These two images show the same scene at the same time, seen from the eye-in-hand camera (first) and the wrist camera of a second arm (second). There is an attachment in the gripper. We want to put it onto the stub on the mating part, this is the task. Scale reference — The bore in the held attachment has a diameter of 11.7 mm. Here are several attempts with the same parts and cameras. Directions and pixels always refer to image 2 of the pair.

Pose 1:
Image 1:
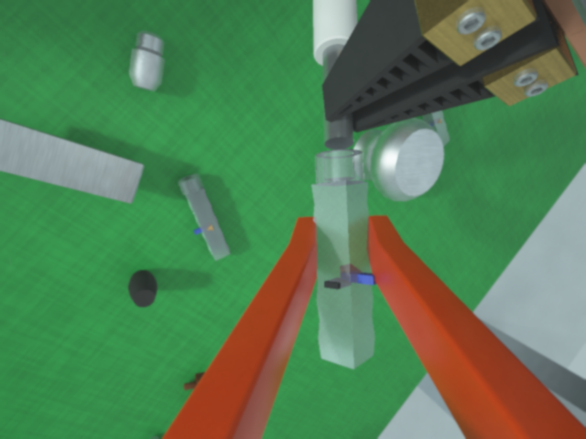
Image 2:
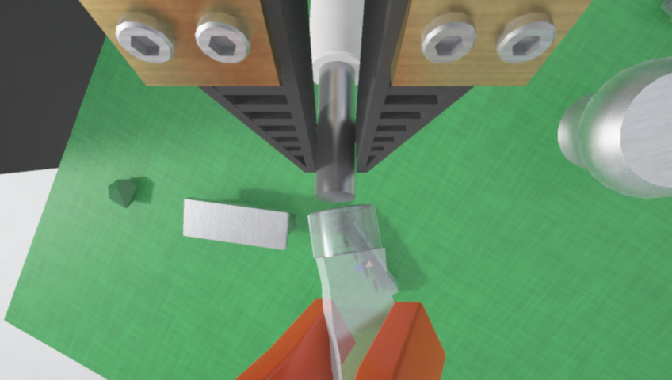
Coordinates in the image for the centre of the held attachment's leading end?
(341, 210)
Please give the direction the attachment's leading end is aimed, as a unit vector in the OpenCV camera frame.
[-0.15, -0.98, 0.16]
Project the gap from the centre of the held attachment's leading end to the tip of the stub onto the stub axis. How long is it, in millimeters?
3.2 mm

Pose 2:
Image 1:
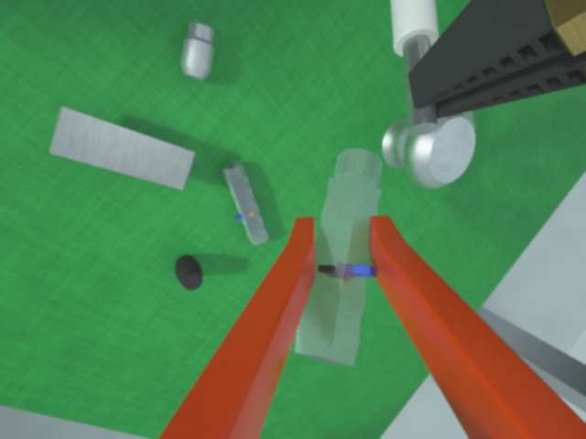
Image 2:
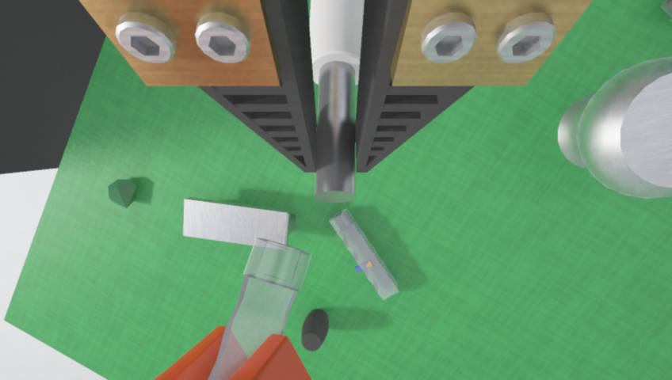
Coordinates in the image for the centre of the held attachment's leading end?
(284, 246)
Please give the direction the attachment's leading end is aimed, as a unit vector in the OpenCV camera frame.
[0.28, -0.92, 0.27]
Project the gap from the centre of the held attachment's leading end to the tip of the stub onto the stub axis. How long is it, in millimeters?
10.9 mm

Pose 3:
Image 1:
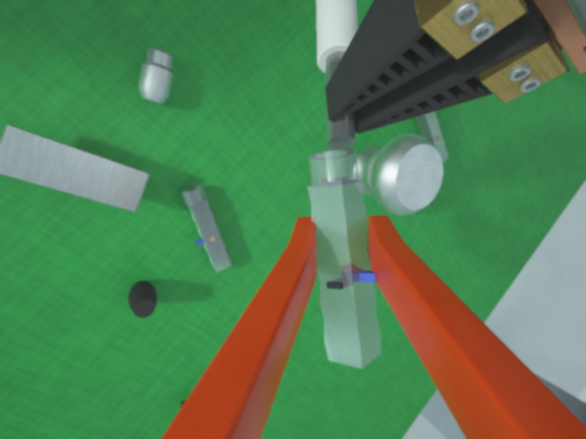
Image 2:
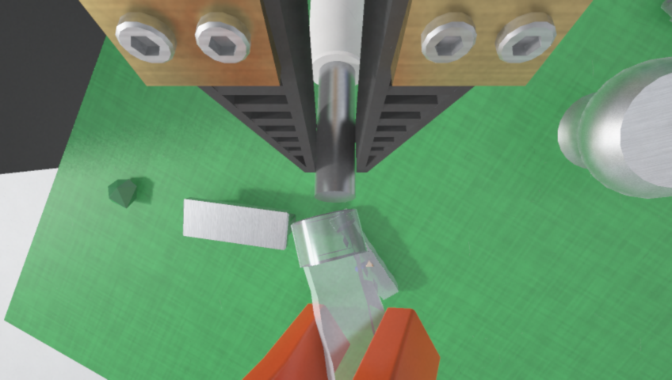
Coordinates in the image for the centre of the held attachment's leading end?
(323, 217)
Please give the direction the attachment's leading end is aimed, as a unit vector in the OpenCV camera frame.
[-0.24, -0.96, 0.16]
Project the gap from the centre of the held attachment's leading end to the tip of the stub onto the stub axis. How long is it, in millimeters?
5.0 mm

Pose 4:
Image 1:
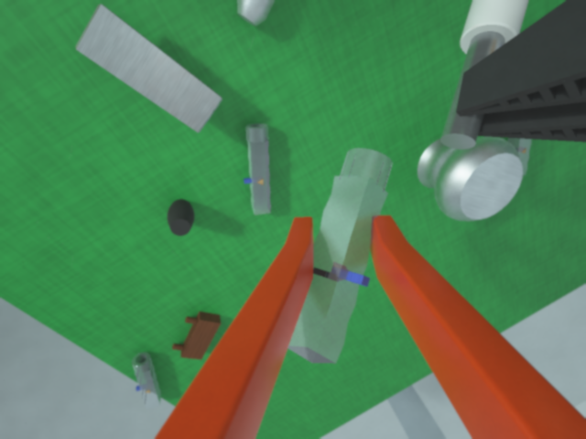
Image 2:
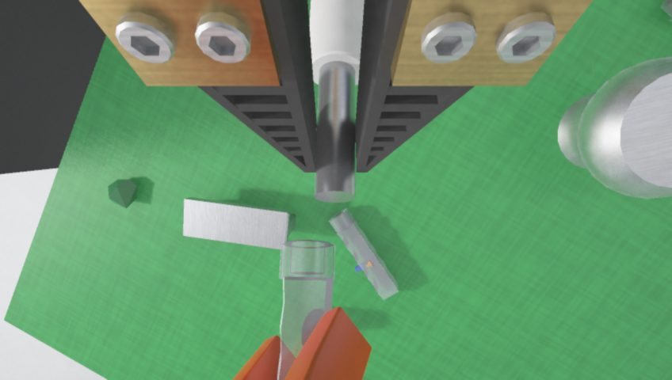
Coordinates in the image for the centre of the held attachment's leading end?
(308, 244)
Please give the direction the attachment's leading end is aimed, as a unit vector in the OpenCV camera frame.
[0.01, -0.95, 0.33]
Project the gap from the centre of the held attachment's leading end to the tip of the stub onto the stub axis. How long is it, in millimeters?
8.8 mm

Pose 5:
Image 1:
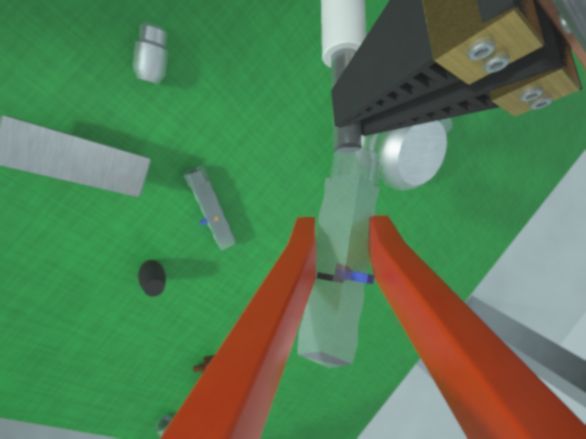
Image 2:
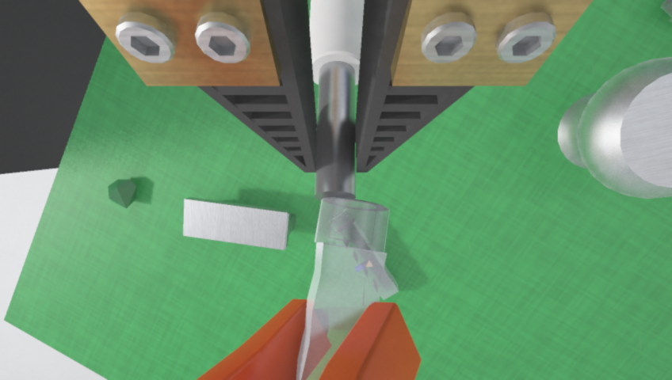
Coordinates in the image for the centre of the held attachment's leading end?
(355, 204)
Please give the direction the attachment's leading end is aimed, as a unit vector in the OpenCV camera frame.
[0.16, -0.97, 0.18]
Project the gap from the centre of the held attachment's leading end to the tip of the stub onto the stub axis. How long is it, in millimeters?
2.0 mm
